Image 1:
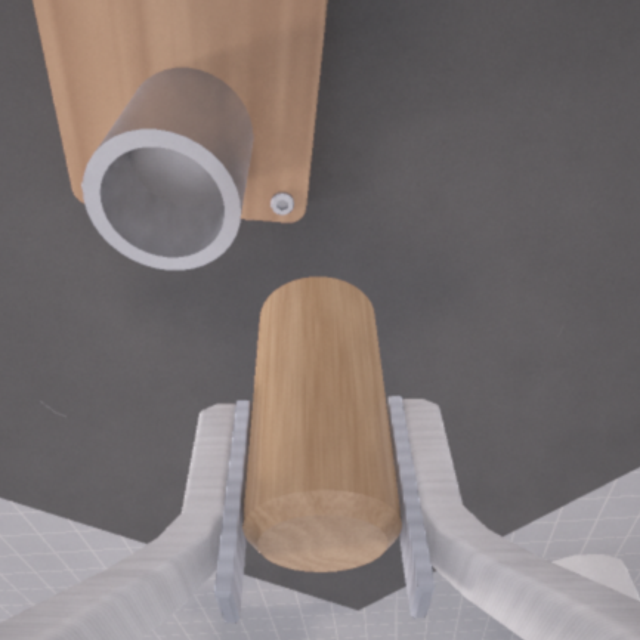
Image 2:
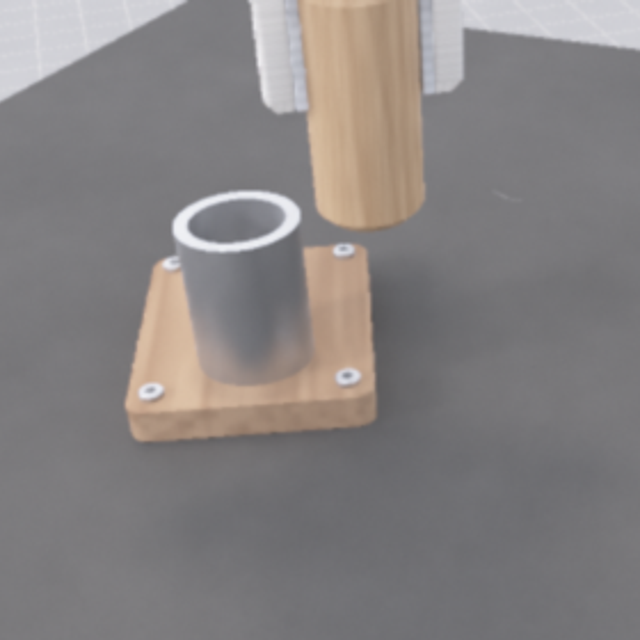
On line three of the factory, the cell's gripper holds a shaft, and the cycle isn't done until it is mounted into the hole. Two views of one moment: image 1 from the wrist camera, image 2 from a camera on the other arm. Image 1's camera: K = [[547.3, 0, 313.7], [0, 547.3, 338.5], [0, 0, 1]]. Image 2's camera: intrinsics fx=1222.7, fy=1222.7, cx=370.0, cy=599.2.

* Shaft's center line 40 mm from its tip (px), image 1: [322, 526]
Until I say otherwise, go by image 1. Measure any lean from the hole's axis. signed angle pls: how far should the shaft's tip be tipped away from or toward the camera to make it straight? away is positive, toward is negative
+3°
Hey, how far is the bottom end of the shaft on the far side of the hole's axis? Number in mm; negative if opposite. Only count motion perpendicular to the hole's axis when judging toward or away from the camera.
12.0
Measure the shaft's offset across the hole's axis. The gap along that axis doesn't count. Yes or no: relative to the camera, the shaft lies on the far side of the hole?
Yes
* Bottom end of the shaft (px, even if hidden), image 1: [317, 313]
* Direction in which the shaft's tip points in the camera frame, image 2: [0.06, 0.69, 0.72]
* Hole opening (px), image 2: [236, 220]
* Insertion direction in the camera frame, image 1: [-0.01, -0.67, 0.74]
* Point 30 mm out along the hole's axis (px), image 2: [213, 68]
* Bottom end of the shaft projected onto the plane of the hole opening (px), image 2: [373, 244]
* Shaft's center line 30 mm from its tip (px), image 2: [359, 48]
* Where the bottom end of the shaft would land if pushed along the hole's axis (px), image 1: [316, 289]
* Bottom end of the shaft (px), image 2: [370, 209]
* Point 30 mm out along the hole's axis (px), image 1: [118, 322]
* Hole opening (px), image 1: [163, 206]
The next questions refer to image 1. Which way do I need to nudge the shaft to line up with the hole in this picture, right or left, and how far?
Left, 28.7 mm
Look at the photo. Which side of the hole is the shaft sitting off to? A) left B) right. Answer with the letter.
B
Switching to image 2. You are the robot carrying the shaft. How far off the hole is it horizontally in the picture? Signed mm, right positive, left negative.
+26.3 mm
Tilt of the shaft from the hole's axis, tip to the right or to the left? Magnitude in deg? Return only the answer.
0°
